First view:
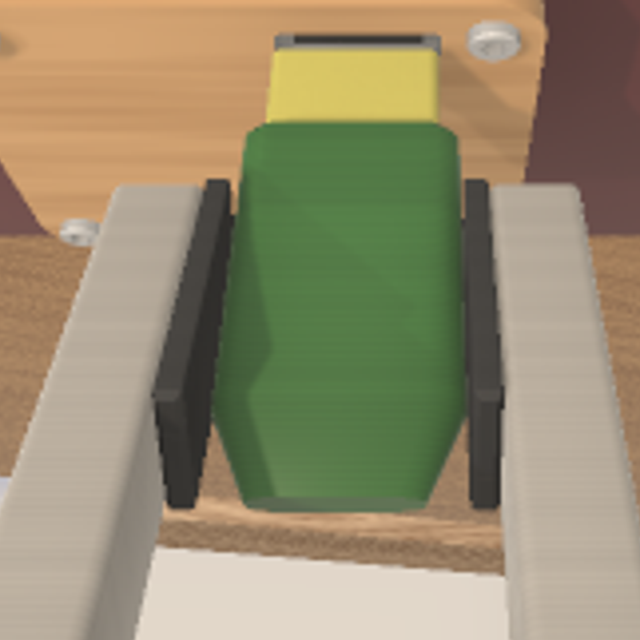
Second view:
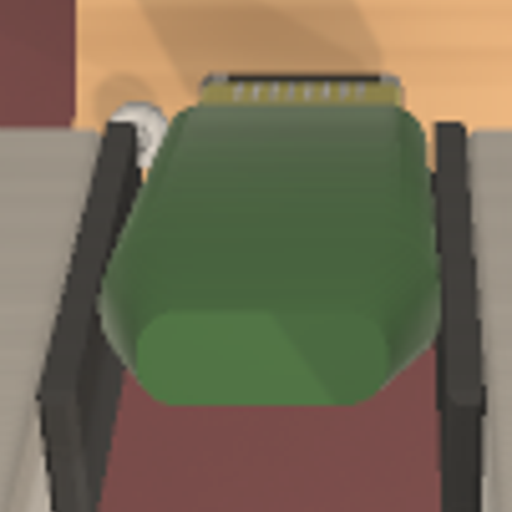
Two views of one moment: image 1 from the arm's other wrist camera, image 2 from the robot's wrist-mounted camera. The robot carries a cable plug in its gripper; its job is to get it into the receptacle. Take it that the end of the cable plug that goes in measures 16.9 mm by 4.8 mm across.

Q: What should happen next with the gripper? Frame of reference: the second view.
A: It's lined up and straight, so slide it straight in.
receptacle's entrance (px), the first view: (358, 46)
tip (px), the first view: (356, 59)
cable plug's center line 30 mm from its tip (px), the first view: (340, 387)
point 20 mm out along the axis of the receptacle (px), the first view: (348, 244)
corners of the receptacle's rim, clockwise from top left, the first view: (272, 33), (442, 33), (441, 59), (277, 59)
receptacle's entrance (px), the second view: (300, 104)
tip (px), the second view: (301, 110)
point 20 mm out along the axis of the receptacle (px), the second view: (284, 206)
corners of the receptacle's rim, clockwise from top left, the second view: (199, 72), (402, 72), (402, 135), (199, 135)
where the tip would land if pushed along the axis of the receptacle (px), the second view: (302, 104)
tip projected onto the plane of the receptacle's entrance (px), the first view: (356, 46)
